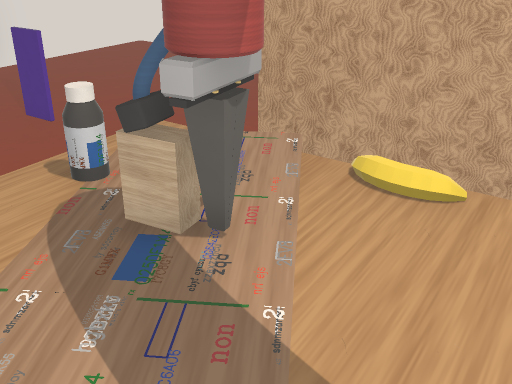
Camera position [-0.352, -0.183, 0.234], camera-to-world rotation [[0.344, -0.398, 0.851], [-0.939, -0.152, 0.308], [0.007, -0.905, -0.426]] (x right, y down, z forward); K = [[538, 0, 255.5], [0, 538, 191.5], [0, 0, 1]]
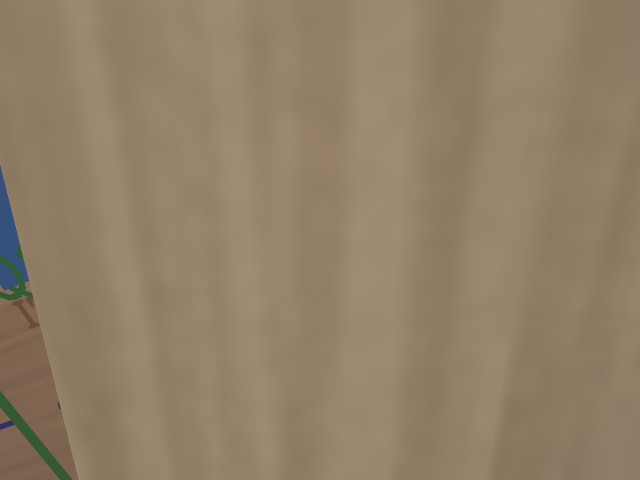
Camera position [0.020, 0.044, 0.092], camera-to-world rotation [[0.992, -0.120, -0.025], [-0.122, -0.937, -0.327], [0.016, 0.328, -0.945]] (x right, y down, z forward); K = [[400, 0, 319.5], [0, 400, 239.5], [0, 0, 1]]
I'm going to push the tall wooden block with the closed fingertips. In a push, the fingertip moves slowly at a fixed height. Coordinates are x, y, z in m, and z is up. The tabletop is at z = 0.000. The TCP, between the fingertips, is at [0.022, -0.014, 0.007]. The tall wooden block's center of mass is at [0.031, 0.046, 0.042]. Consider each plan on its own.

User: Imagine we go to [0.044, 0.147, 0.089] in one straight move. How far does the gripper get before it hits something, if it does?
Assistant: About 0.018 m

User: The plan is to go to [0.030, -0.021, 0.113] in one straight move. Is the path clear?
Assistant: Yes.
